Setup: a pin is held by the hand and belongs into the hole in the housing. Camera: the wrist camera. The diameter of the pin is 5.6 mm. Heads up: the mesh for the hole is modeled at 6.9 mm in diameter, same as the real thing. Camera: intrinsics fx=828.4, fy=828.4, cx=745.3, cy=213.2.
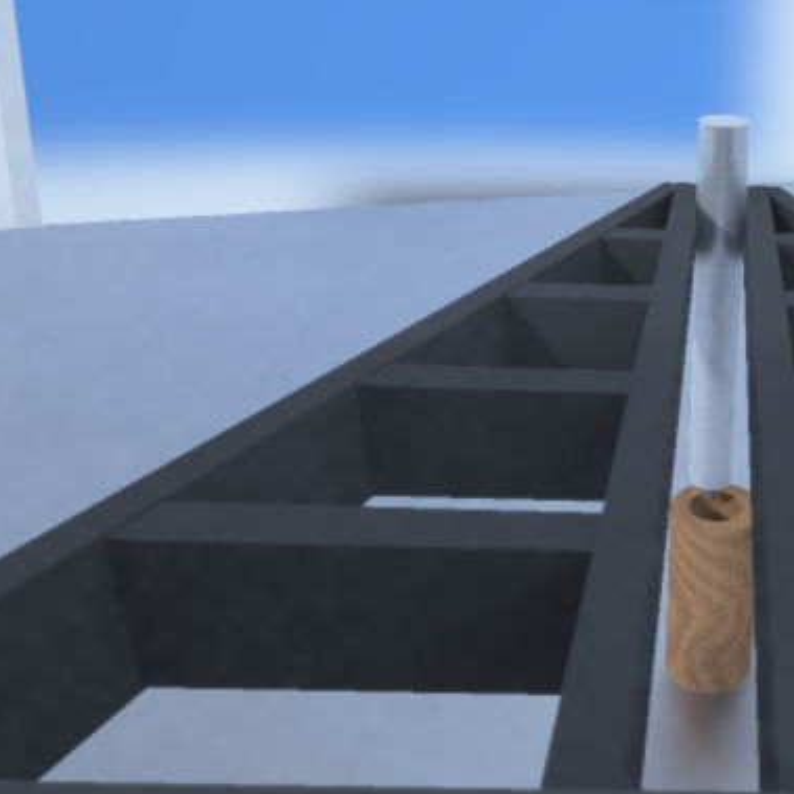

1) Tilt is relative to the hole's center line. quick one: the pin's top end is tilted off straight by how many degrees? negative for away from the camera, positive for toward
+8°
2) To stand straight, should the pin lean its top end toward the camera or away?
away
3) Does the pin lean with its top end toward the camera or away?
toward
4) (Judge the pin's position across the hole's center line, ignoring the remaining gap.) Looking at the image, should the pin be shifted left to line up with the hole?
No
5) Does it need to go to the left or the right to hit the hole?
right
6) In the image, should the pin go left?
No
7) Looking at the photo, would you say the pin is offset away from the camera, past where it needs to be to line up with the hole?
Yes
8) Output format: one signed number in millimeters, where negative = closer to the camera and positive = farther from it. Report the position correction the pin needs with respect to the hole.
-1
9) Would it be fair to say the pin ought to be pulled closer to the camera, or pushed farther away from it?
pulled
